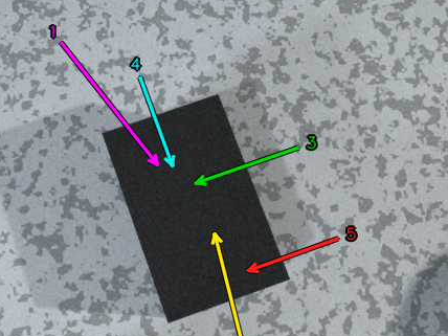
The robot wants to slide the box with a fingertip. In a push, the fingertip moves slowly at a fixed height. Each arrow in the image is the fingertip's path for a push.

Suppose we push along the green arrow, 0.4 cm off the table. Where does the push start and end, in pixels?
From (298, 147) to (196, 183)

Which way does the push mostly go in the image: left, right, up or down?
left

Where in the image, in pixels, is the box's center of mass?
(191, 213)

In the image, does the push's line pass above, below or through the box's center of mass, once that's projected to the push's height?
Above it

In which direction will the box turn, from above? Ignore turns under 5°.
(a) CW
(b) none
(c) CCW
c
